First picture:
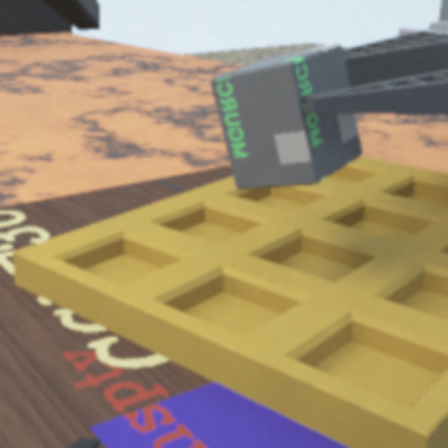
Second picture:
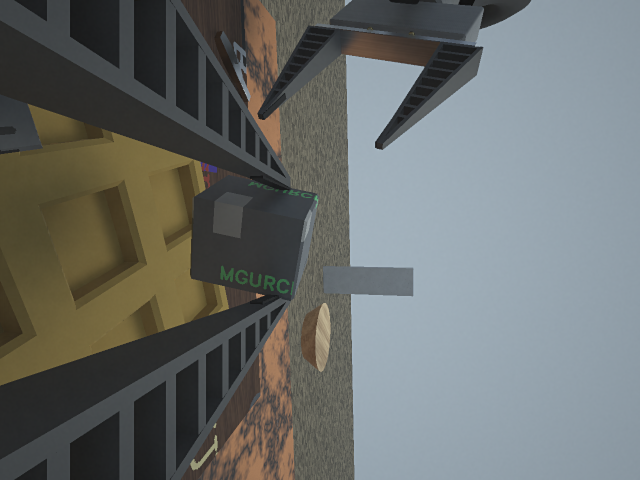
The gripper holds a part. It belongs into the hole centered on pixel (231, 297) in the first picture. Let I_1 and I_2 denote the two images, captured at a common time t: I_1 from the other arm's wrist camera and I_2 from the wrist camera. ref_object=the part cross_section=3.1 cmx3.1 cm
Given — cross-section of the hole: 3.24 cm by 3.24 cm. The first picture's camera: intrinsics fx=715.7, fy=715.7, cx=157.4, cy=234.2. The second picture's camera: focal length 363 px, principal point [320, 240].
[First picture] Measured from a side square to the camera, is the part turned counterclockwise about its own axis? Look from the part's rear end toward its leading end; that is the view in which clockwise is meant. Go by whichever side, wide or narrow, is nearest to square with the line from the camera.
no
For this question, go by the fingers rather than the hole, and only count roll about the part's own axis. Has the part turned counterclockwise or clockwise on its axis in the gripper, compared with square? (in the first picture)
counterclockwise
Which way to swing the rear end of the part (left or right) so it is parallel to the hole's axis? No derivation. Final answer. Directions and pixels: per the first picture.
right
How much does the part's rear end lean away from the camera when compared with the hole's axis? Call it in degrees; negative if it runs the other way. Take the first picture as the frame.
4
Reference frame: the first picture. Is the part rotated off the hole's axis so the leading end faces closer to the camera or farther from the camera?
closer
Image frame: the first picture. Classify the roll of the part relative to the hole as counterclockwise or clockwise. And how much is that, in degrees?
2° counterclockwise
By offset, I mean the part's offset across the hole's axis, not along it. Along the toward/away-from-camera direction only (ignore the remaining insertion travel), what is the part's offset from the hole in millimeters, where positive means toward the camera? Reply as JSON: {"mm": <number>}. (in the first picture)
{"mm": -28.3}
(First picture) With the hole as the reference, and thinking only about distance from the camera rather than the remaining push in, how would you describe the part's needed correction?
Closer to the camera
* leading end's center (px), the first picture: [300, 173]
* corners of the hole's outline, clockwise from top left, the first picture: [160, 298], [223, 268], [302, 296], [241, 333]
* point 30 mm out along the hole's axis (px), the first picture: [235, 209]
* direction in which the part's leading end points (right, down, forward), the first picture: [0.26, 0.93, 0.25]
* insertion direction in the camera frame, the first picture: [0.00, 0.93, 0.36]
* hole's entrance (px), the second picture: [181, 202]
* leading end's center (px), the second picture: [208, 223]
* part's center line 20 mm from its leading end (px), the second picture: [259, 234]
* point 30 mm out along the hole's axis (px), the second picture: [237, 201]
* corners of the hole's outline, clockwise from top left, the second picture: [151, 176], [192, 164], [204, 224], [168, 246]
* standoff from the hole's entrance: 34.0 mm
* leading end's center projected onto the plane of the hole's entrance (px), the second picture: [132, 224]
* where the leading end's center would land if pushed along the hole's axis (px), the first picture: [293, 266]
